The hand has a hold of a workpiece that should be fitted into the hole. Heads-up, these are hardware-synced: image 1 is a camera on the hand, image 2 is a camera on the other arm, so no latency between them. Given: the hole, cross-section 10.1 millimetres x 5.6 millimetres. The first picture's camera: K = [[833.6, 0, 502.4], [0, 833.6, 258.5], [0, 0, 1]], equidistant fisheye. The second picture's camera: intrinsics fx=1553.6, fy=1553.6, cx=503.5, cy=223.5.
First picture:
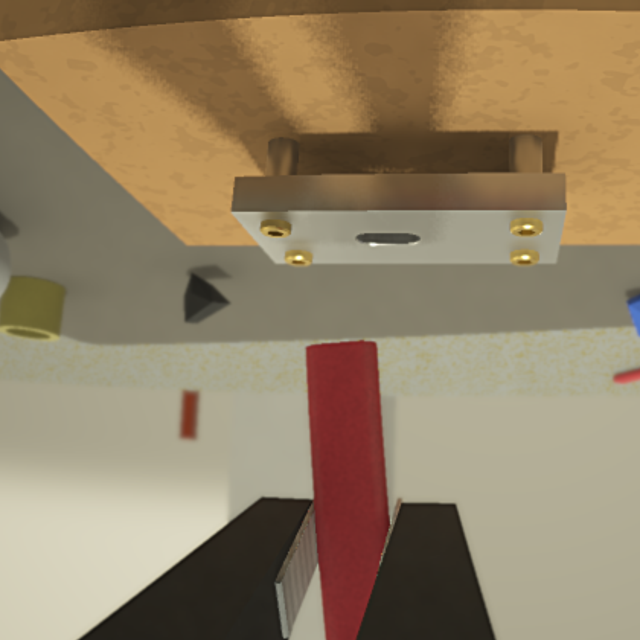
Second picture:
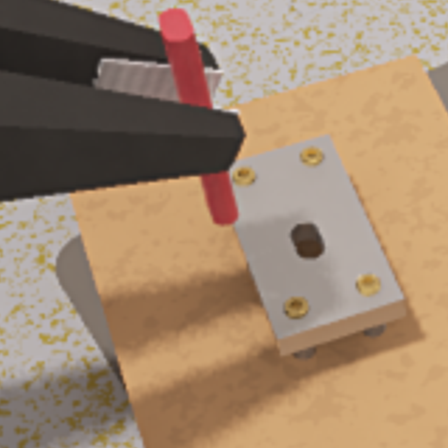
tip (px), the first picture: (341, 345)
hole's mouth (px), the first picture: (388, 239)
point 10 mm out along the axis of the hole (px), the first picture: (385, 301)
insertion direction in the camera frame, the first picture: [0.00, -0.96, 0.30]
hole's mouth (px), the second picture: (307, 240)
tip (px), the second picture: (222, 208)
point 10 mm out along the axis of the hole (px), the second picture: (301, 207)
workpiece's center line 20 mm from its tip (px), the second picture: (202, 128)
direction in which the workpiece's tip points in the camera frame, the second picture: [0.06, 0.71, 0.70]
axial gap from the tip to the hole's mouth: 19.9 mm
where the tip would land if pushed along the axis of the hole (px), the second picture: (237, 275)
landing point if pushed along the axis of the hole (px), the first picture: (349, 203)
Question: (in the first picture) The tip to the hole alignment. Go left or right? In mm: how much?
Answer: 6.0 mm right
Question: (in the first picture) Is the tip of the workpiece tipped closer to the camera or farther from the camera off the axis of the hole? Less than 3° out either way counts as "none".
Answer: none
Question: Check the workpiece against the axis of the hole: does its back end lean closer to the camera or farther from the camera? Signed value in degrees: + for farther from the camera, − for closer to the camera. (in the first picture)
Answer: -1
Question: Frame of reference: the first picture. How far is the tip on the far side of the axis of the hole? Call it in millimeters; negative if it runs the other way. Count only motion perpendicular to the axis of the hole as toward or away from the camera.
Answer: -14.6
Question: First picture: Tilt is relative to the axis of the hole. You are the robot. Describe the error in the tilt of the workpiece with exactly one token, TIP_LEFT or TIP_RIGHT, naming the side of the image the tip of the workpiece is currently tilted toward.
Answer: TIP_LEFT
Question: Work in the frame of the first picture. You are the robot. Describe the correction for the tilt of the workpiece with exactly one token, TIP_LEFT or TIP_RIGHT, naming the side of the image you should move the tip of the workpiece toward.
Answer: TIP_RIGHT
